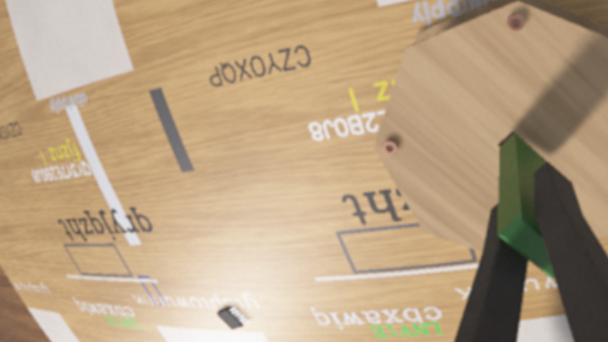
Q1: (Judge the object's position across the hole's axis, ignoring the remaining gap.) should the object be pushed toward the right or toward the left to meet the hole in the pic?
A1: toward the left
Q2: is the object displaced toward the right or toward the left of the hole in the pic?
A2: toward the right
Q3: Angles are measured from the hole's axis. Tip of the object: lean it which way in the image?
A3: Right
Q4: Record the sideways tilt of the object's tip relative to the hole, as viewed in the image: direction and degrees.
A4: Left, 2°
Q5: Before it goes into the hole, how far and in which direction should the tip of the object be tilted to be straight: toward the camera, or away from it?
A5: 10° toward the camera
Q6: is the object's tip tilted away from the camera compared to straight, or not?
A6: yes
